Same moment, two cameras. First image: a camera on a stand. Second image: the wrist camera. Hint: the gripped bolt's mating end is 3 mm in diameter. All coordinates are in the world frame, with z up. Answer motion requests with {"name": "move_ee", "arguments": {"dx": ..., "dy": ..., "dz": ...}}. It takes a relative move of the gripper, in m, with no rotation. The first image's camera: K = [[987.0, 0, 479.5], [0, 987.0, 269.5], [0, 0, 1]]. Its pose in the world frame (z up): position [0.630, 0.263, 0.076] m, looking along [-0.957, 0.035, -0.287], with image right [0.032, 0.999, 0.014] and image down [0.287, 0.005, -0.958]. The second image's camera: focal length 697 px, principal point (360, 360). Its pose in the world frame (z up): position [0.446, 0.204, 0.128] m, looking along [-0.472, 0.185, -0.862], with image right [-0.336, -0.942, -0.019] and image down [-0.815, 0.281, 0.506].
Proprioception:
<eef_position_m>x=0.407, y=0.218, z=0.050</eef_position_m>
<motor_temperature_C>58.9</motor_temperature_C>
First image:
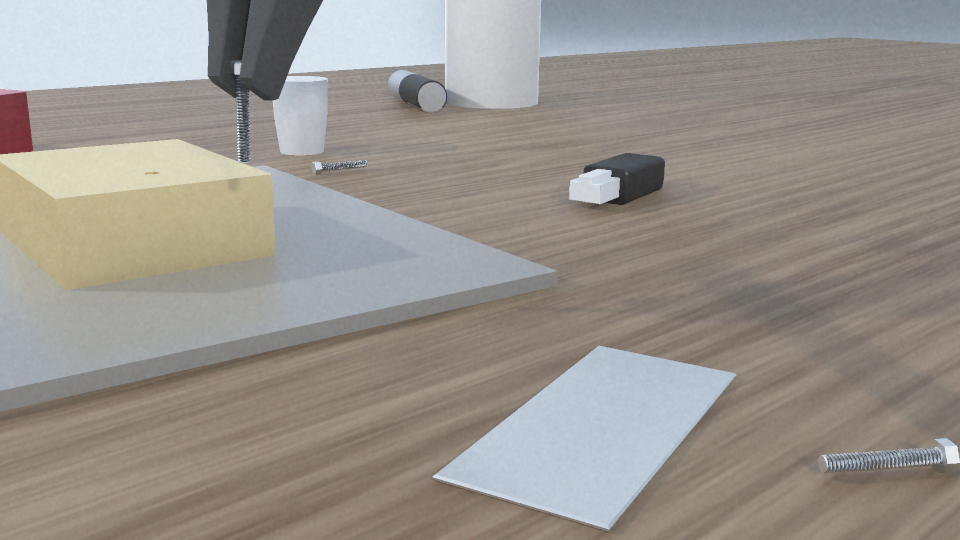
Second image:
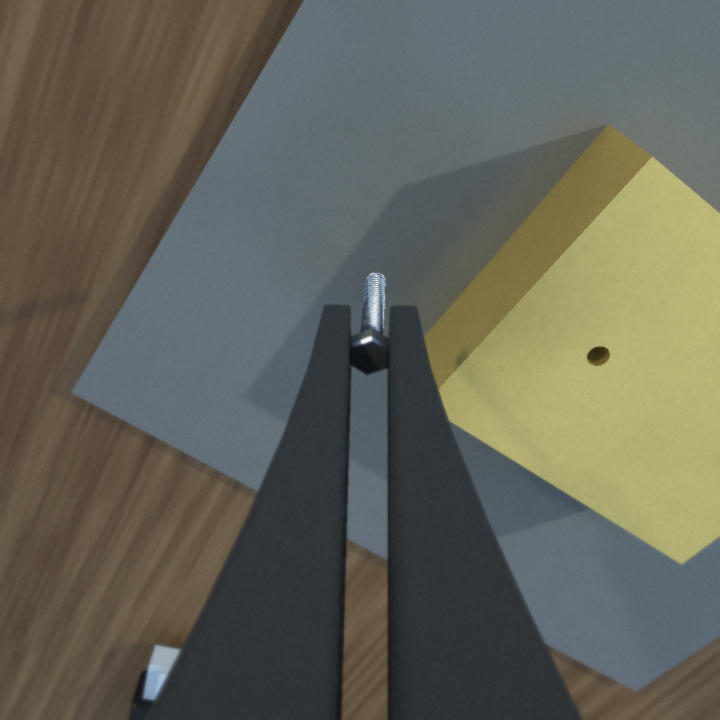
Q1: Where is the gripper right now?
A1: x=0.407, y=0.218, z=0.050
